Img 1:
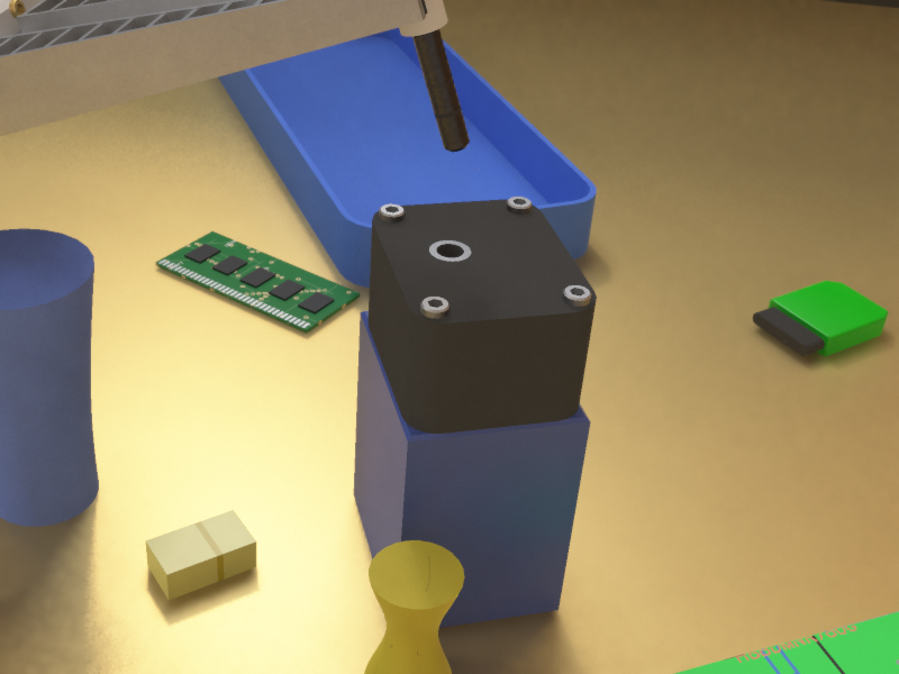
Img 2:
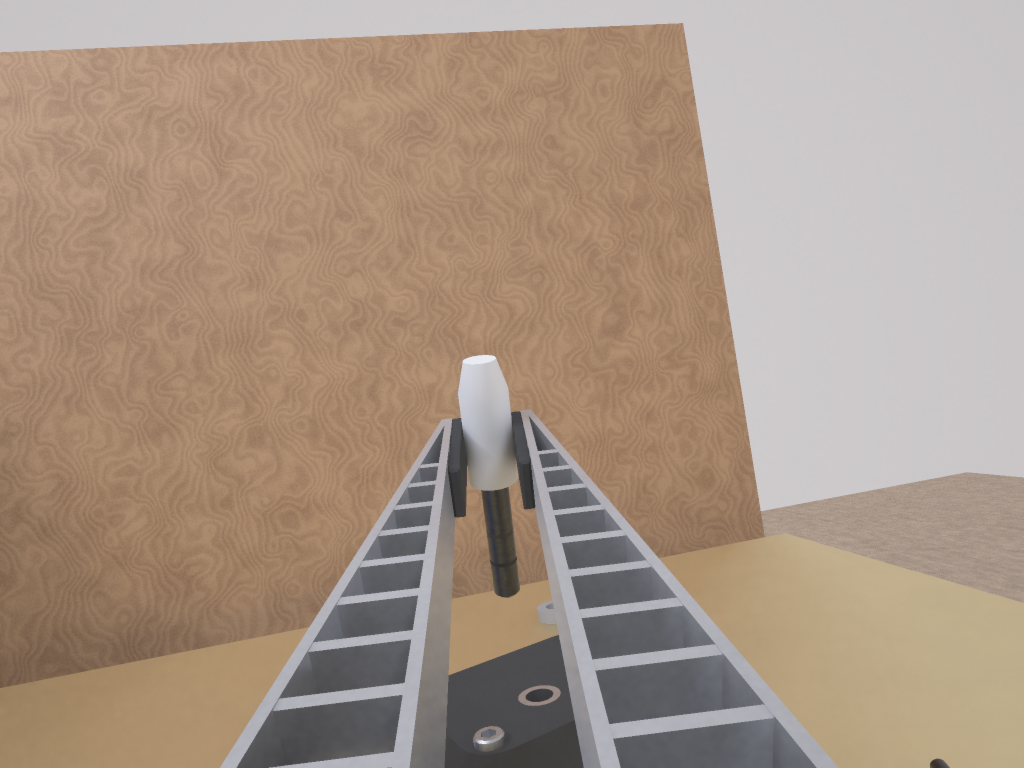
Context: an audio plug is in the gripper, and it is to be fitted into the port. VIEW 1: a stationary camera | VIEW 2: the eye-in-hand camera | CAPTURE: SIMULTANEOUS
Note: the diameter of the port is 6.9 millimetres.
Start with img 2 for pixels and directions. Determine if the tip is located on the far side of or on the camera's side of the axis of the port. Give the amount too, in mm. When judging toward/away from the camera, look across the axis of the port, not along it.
0.9 mm to the camera's side

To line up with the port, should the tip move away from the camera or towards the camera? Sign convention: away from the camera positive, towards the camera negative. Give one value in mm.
0.9

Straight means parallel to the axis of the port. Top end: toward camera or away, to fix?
away

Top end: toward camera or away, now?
toward

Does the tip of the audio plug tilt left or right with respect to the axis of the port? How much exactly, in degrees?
1° left

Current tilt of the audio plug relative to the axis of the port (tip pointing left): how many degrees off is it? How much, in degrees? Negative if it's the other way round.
1
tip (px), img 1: (457, 147)
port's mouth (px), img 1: (450, 250)
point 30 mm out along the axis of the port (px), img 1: (459, 138)
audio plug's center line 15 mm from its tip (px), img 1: (441, 88)
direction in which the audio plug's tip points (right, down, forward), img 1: [0.26, 0.83, 0.50]
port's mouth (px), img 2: (539, 695)
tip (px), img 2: (507, 592)
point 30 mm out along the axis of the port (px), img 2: (521, 571)
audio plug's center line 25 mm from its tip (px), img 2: (496, 499)
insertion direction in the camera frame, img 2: [0.15, 0.99, -0.03]
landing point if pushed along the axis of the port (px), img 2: (523, 699)
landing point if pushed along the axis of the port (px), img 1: (450, 242)

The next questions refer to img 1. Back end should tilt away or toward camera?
toward

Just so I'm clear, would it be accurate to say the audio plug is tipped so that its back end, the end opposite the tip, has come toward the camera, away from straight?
No
